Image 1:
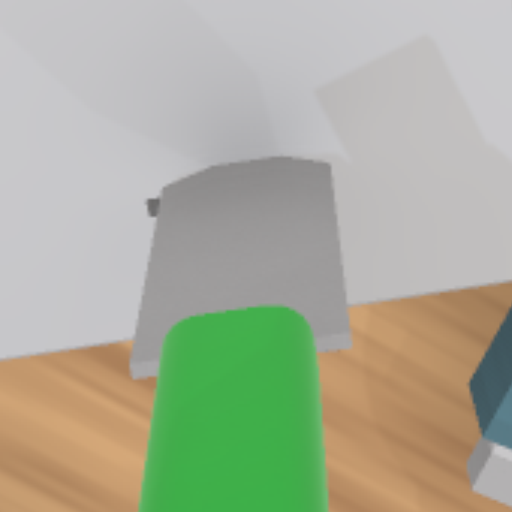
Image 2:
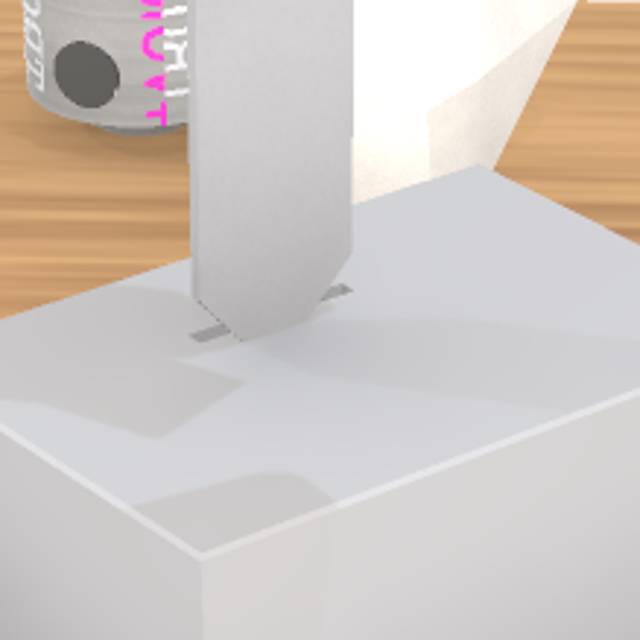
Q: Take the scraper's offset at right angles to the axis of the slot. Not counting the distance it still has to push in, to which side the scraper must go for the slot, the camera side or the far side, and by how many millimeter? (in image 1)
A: To the far side, 5 mm.

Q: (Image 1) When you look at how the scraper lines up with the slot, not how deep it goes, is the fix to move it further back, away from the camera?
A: Yes

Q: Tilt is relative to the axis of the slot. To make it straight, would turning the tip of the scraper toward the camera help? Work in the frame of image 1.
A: Yes

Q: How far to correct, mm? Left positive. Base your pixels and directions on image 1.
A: 2 mm

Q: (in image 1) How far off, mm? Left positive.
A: -2 mm
